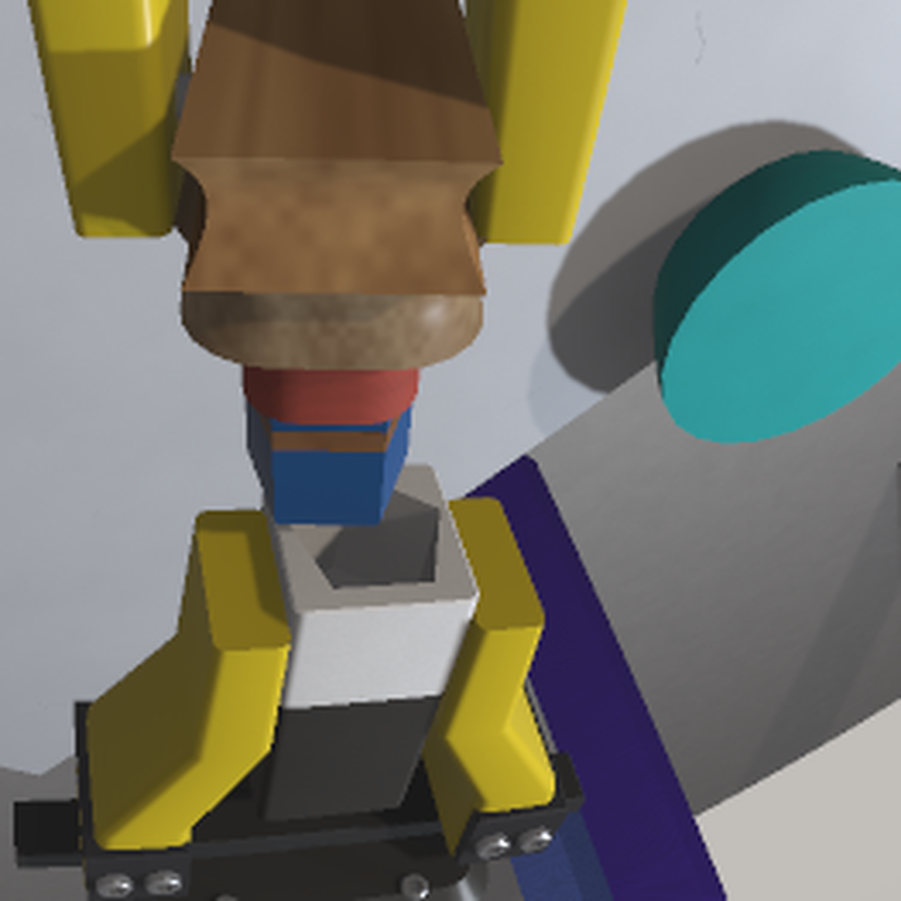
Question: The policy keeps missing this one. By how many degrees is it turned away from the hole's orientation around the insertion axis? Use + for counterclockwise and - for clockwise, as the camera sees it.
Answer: -11°

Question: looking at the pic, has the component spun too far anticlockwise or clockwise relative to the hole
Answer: clockwise

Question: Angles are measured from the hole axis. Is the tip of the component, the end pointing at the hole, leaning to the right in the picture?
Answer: Yes

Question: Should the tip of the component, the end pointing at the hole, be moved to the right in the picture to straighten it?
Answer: No

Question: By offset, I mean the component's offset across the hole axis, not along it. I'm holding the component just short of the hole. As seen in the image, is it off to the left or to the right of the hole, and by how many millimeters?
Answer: To the left, 7 mm

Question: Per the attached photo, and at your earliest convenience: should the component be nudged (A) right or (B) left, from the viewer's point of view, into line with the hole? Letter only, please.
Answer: A

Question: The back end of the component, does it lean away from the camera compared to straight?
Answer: No

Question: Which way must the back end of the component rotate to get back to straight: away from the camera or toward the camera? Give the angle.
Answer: Away from the camera, 2°

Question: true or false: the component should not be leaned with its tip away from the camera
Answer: true
